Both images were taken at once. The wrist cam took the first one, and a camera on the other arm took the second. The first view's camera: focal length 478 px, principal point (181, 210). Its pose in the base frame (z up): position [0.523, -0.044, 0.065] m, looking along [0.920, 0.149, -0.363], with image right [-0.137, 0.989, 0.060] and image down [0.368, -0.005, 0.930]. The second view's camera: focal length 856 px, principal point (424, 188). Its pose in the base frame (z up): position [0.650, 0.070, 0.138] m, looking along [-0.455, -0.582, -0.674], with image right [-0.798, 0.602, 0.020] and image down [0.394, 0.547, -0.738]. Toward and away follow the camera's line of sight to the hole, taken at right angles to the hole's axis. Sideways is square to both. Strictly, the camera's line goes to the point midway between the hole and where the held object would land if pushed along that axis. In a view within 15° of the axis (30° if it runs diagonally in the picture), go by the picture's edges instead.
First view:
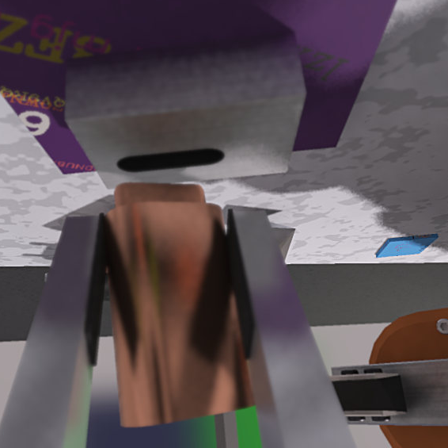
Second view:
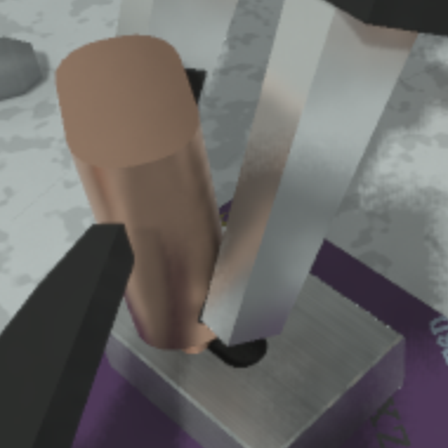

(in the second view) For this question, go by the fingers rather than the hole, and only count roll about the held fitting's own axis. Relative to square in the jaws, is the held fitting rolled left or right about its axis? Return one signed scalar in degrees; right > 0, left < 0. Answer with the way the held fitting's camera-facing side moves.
-22

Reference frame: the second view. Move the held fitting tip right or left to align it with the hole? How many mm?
Right, 3.8 mm

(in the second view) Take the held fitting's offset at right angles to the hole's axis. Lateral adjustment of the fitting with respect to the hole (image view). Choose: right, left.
Right

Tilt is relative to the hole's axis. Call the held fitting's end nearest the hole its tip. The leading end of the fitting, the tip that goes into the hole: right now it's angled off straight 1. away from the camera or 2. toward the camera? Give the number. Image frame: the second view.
1

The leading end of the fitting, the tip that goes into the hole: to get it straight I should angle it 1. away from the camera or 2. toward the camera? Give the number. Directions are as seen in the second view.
2

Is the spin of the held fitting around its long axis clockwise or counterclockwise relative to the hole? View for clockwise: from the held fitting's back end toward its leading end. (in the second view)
Clockwise

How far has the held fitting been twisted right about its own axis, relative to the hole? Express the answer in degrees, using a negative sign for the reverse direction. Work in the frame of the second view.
-28
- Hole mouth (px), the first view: (170, 160)
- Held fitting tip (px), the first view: (159, 187)
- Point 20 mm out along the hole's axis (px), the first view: (175, 244)
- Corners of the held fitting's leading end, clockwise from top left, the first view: (120, 181), (204, 184), (195, 192), (114, 190)
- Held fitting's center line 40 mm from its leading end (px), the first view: (183, 368)
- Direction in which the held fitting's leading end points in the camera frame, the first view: [-0.13, -0.94, 0.32]
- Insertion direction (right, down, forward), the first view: [-0.06, -0.93, 0.36]
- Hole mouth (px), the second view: (212, 324)
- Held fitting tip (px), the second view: (185, 305)
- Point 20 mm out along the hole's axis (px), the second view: (194, 247)
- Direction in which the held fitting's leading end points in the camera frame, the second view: [-0.04, 0.68, 0.73]
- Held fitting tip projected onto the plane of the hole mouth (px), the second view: (190, 324)
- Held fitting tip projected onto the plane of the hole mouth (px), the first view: (158, 167)

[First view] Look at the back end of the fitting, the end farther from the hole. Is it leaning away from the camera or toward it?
Away

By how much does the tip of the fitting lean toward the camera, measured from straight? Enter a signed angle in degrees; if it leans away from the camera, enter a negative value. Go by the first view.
3°
